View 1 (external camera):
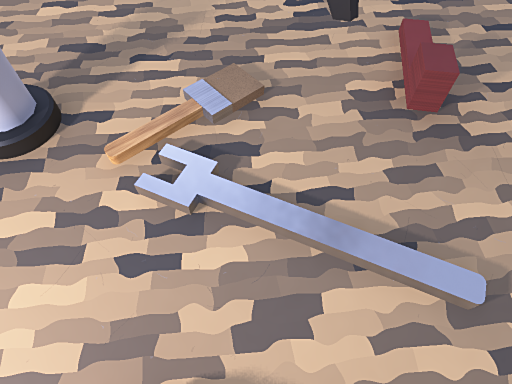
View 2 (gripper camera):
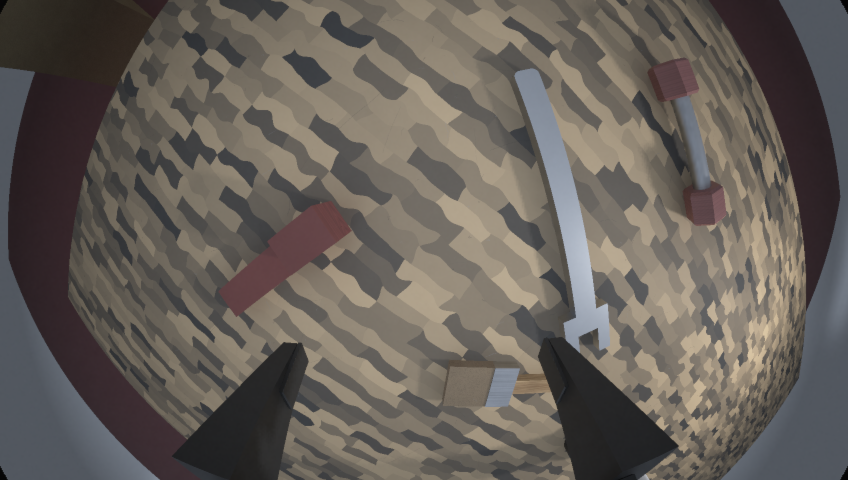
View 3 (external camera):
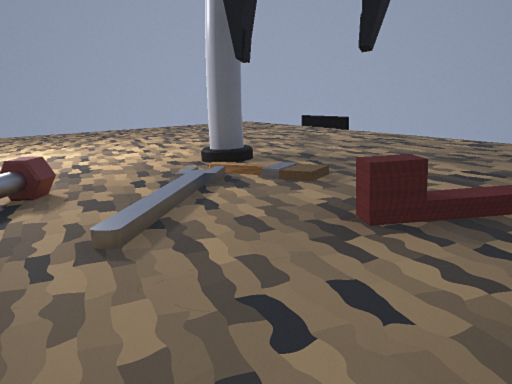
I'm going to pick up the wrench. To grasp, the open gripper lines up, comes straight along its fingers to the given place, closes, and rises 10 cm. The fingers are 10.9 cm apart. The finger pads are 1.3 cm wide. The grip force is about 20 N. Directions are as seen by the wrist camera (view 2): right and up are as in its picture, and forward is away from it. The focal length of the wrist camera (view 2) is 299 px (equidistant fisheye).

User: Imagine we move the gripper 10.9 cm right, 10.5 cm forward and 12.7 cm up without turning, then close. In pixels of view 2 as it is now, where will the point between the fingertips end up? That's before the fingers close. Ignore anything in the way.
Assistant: [552, 150]

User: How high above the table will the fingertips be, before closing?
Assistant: 1.0 cm

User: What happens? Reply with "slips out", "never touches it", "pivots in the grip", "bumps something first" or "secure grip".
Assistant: pivots in the grip

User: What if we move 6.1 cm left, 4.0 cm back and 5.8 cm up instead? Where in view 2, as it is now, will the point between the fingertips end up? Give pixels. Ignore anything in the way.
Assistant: [237, 216]

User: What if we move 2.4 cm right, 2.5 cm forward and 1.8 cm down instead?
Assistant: [467, 367]

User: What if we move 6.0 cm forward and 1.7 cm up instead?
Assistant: [423, 293]

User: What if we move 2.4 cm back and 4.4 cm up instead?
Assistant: [422, 260]
